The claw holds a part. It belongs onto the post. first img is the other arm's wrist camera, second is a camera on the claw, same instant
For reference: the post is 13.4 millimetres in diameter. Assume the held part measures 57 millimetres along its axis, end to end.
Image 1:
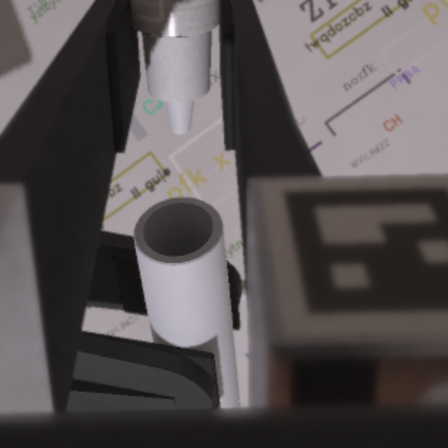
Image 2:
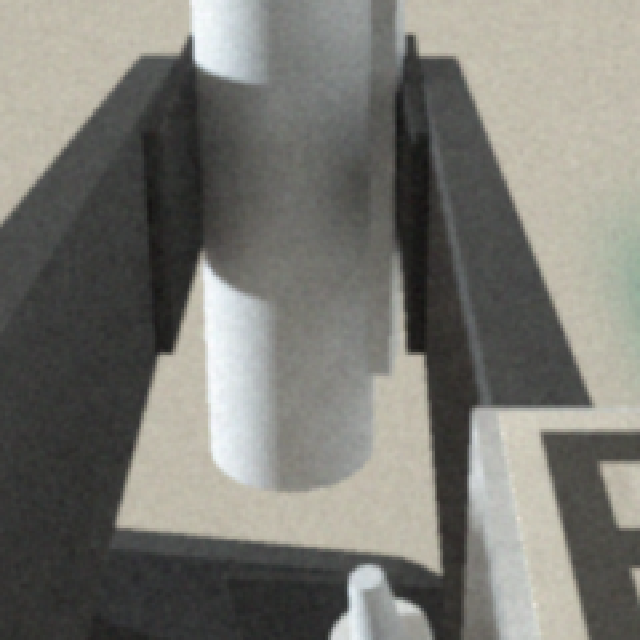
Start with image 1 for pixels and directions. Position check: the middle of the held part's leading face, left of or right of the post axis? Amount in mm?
Left, 1.2 mm
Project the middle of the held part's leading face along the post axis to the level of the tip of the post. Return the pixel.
x=174, y=140
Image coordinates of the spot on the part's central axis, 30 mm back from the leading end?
x=191, y=325
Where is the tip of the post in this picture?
x=180, y=129
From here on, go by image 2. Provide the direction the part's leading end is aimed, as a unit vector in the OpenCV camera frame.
[-0.01, 0.94, 0.35]
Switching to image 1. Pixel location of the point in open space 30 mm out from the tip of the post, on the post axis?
x=185, y=255
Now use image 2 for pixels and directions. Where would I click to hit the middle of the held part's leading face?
x=293, y=444
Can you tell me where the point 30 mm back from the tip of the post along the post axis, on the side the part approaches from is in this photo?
x=316, y=361
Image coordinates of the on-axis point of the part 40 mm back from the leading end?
x=288, y=107
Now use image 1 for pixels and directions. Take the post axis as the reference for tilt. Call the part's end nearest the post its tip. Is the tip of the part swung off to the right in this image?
No.
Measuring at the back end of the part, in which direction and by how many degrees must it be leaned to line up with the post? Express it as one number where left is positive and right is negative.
+4°
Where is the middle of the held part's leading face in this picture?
x=178, y=228
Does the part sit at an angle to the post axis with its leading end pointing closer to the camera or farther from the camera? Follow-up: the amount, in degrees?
Closer, 10 degrees
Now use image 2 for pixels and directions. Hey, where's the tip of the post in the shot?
x=366, y=577
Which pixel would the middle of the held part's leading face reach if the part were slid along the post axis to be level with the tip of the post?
x=327, y=582
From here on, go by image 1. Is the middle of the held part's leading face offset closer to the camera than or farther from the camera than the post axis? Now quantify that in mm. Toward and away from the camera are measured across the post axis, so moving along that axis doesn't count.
Closer, 4.5 mm
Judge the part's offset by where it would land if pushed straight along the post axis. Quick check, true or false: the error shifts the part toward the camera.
True
